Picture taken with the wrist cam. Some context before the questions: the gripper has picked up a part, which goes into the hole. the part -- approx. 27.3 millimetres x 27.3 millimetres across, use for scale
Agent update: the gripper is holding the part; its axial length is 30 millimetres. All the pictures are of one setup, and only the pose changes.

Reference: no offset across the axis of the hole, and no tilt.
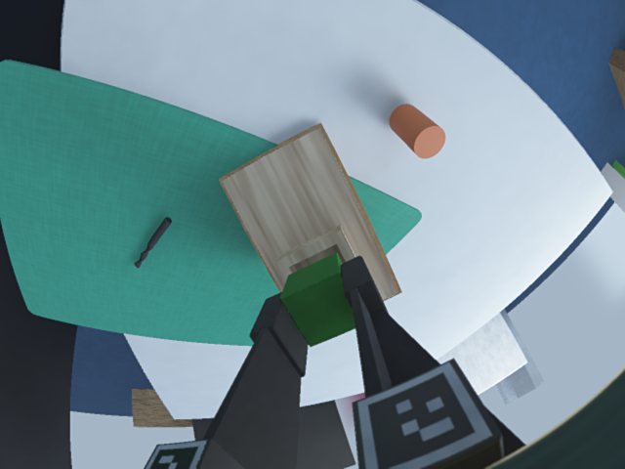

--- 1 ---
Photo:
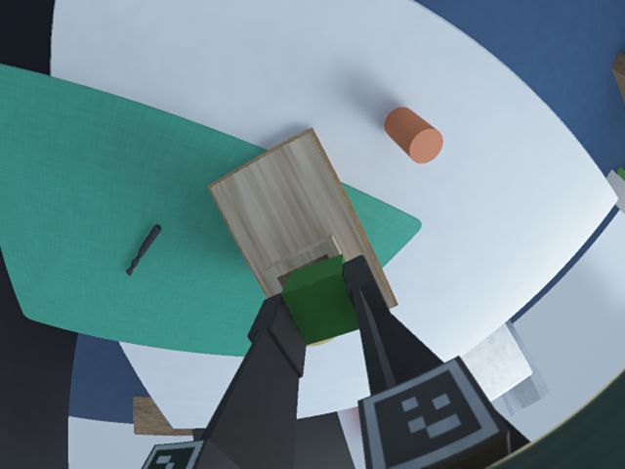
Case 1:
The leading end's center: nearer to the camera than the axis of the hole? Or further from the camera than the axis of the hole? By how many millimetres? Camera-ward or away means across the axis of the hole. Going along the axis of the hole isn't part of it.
3 mm nearer
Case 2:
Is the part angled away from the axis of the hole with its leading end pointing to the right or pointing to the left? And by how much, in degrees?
3° right
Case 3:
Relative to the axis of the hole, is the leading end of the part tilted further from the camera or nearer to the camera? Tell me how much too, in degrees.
2° nearer

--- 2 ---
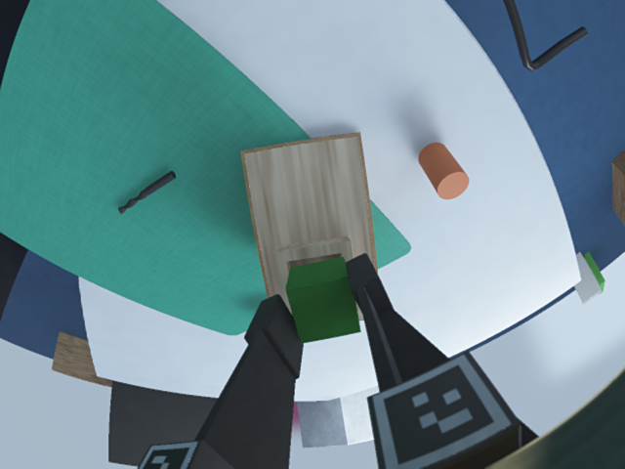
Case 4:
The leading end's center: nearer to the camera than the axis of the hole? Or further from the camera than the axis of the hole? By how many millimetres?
1 mm nearer
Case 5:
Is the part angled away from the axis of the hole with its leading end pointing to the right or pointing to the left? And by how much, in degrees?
1° right
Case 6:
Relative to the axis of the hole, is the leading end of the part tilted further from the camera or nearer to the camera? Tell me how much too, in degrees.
0°

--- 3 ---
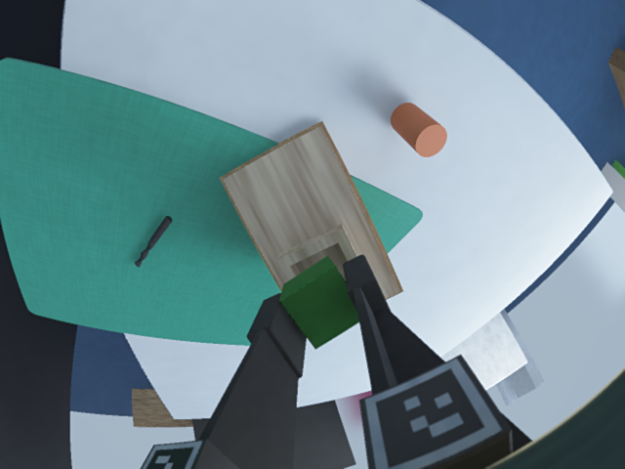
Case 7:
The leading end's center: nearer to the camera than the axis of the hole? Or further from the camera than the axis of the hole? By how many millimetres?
4 mm further
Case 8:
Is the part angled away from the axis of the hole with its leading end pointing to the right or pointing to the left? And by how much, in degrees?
5° left
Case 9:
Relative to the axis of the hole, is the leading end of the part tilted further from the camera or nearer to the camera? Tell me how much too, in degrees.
8° further
